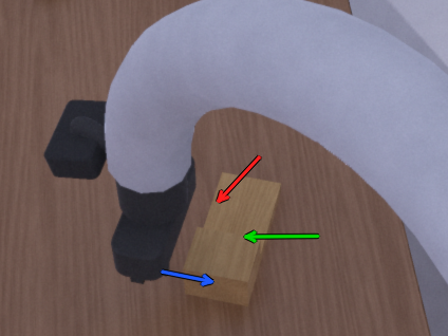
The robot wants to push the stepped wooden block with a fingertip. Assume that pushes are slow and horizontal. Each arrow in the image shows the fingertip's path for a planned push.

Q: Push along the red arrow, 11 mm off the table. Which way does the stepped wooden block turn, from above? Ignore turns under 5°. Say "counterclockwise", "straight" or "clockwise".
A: counterclockwise
